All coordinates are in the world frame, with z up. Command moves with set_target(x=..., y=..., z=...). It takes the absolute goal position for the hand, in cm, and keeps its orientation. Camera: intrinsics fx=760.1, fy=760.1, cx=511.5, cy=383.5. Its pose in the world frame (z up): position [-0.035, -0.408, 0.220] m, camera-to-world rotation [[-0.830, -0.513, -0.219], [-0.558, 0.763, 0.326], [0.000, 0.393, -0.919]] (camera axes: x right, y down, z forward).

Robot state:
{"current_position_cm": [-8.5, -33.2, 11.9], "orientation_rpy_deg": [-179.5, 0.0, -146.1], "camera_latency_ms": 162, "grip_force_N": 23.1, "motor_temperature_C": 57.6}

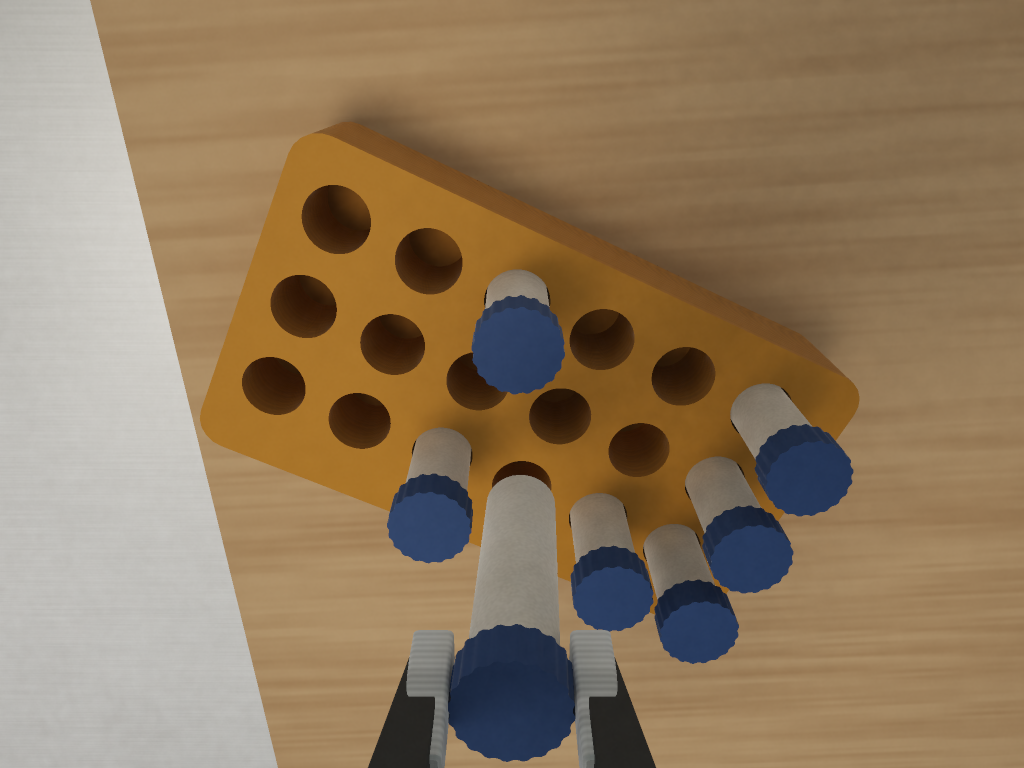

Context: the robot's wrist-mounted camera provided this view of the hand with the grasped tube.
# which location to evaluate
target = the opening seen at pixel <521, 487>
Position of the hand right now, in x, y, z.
[-8.5, -33.2, 11.9]
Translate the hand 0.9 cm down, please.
set_target(x=-8.5, y=-33.2, z=11.0)
